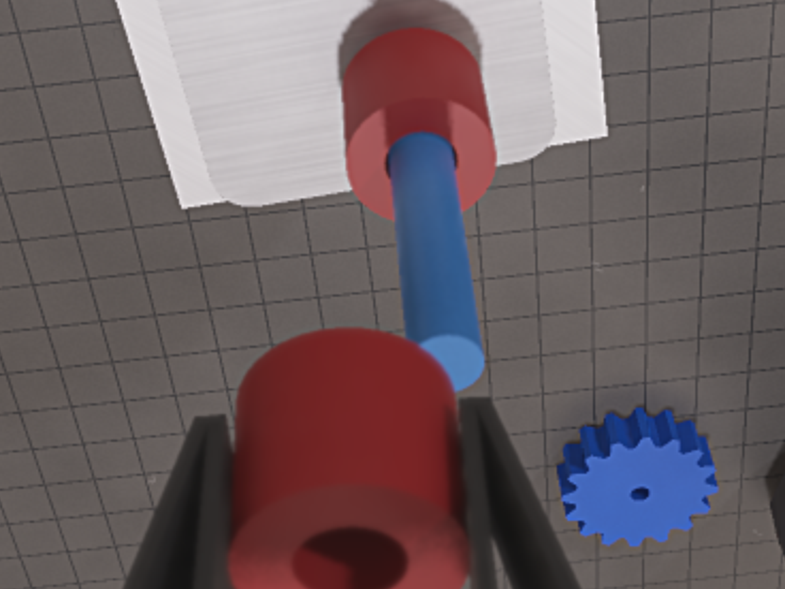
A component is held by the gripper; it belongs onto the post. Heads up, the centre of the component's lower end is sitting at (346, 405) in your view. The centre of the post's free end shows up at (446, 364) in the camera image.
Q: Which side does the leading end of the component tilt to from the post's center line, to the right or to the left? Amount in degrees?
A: right, 1 degree
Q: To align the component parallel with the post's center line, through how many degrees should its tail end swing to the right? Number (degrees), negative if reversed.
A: 1
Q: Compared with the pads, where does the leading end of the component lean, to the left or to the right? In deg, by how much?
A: 0 degrees
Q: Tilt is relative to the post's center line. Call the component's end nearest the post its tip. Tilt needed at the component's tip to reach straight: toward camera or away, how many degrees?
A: Away, 3°
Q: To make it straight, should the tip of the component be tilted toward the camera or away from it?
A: The tip should be tilted 3° away from the camera.
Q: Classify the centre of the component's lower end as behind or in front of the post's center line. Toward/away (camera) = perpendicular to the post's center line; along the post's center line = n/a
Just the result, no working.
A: in front
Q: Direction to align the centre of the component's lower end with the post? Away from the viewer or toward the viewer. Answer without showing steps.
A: away
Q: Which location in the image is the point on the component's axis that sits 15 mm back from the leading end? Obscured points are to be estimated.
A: (349, 519)
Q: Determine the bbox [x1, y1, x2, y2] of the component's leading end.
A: [236, 325, 455, 478]
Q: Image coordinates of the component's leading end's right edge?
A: (455, 397)
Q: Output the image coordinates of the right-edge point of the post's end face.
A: (484, 361)
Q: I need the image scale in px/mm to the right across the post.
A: 8.0
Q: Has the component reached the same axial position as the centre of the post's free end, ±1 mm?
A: no
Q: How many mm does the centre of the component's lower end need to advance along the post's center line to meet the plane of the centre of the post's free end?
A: 29.7 mm
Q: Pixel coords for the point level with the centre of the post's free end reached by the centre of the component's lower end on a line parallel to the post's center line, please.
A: (337, 231)
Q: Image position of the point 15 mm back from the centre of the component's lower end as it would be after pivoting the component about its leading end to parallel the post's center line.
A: (351, 514)
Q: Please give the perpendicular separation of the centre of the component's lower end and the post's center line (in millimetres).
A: 25.0 mm
